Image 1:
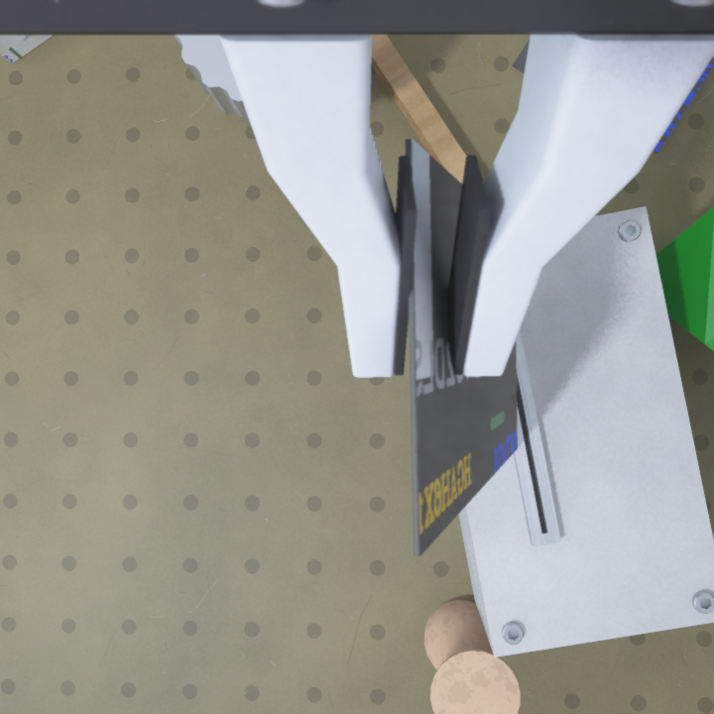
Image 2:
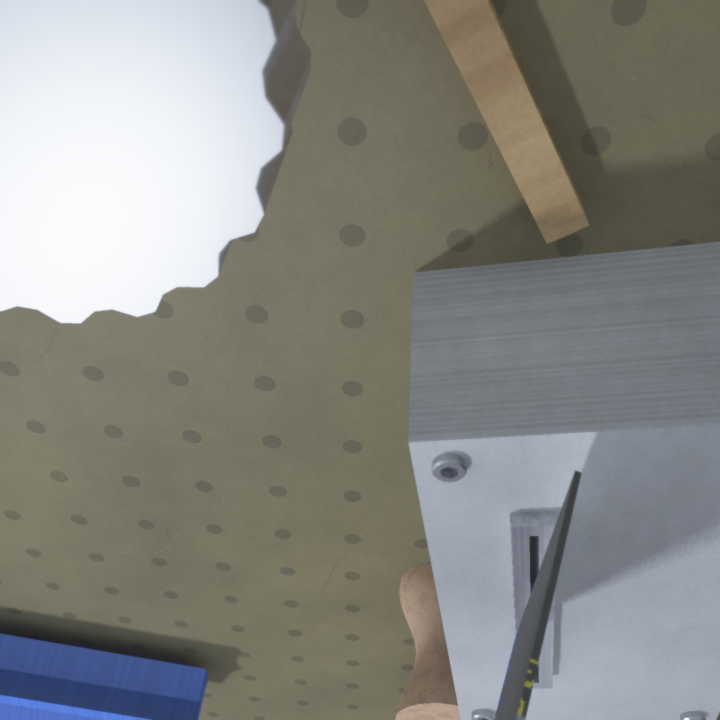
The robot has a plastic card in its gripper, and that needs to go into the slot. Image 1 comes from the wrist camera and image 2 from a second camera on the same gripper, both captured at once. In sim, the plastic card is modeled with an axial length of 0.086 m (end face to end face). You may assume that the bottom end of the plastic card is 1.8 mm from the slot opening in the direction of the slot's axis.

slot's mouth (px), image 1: (524, 424)
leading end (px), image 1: (514, 340)
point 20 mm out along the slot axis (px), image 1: (541, 431)
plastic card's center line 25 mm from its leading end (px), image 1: (496, 341)
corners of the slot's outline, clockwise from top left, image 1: (501, 321), (507, 320), (547, 529), (541, 530)
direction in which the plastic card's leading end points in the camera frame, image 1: [0.37, -0.04, 0.93]
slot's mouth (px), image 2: (534, 619)
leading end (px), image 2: (543, 566)
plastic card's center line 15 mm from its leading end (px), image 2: (522, 652)
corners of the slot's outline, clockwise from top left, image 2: (529, 539), (539, 538), (539, 681), (531, 681)
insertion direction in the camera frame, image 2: [0.08, -0.67, 0.74]
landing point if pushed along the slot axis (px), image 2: (541, 556)
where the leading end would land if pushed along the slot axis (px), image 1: (512, 340)

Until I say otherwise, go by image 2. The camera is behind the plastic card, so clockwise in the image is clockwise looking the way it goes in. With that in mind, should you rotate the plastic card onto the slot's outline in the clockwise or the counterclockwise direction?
Rotate it in the counterclockwise direction.

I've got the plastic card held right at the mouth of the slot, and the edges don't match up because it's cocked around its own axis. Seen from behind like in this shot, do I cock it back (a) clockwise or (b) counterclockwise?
b

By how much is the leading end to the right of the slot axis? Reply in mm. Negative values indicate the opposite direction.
2.6

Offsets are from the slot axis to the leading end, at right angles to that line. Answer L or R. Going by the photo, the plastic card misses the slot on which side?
R

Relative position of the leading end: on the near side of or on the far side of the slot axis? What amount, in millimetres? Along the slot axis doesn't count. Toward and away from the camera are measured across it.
21.0 mm to the near side

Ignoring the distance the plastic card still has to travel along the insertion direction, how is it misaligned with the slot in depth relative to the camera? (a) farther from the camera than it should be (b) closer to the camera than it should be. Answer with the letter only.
b

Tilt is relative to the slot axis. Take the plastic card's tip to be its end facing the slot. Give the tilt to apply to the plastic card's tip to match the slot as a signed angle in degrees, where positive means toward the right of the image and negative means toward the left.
-19°

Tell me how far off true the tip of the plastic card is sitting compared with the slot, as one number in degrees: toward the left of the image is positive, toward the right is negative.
-19°

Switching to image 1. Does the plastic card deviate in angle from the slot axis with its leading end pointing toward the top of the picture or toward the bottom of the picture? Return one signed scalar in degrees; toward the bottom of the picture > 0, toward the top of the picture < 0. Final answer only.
-4

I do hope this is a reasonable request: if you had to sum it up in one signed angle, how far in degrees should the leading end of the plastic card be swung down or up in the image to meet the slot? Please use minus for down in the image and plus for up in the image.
-4°
